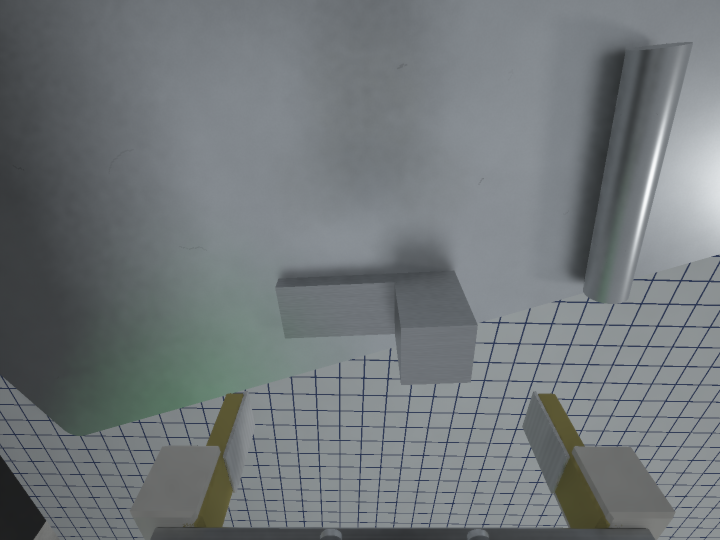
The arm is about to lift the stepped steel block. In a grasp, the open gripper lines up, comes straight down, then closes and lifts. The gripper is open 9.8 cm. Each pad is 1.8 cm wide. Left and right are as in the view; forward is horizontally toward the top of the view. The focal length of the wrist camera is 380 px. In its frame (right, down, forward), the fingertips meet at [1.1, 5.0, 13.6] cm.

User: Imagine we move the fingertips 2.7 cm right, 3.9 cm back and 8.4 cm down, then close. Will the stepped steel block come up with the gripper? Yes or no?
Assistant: Yes
